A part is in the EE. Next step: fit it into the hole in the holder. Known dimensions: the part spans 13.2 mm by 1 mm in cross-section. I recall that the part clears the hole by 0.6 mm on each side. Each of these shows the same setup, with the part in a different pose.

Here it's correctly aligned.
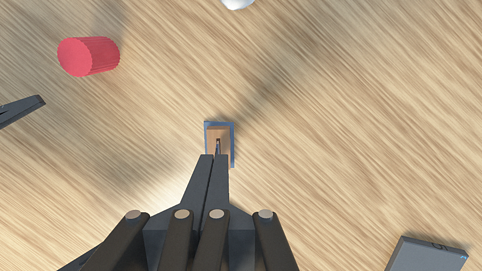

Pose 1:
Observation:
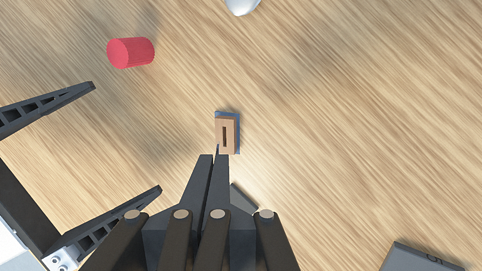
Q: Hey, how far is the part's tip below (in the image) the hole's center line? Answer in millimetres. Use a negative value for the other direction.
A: -2.4

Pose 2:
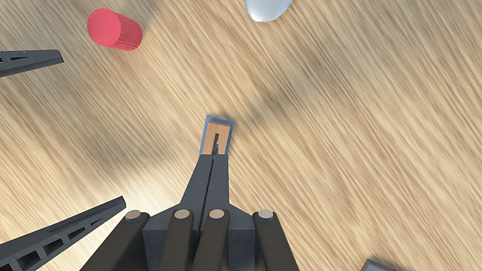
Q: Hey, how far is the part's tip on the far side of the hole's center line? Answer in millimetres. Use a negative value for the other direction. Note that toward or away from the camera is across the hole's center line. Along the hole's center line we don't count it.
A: 1.0

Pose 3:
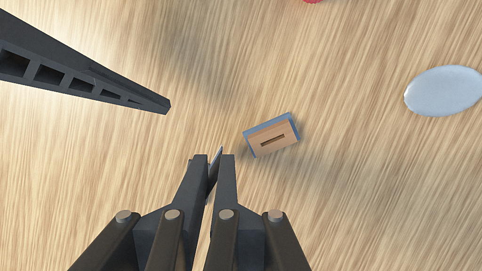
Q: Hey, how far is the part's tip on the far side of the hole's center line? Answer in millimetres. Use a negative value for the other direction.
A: 6.5
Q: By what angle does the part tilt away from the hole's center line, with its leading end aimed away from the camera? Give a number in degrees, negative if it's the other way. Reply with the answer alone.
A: 2

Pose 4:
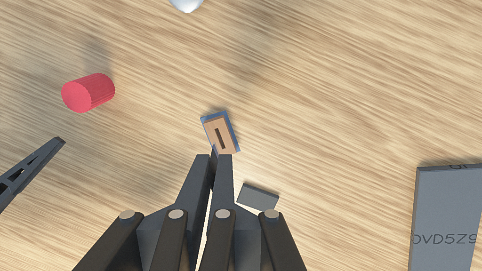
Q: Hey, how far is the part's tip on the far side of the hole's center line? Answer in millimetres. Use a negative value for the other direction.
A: 0.5
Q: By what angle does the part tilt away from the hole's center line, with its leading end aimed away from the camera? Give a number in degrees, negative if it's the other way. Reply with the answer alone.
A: 0

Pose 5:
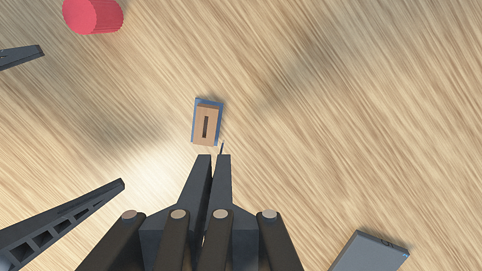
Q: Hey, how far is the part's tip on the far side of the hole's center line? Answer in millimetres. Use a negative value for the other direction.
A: 4.2

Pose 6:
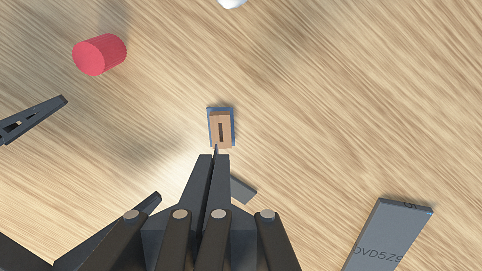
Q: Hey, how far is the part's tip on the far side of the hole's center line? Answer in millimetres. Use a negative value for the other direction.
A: -2.8
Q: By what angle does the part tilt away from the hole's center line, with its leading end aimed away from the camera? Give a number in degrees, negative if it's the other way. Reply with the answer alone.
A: 9

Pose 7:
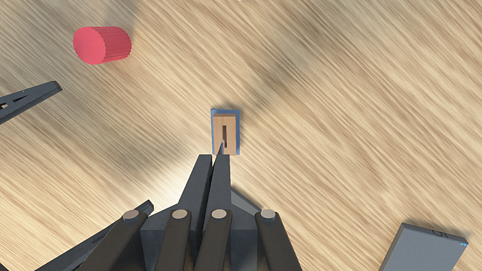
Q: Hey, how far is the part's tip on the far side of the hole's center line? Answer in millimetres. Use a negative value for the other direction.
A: 3.6
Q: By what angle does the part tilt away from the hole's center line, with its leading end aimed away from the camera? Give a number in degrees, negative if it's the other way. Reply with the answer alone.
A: -3
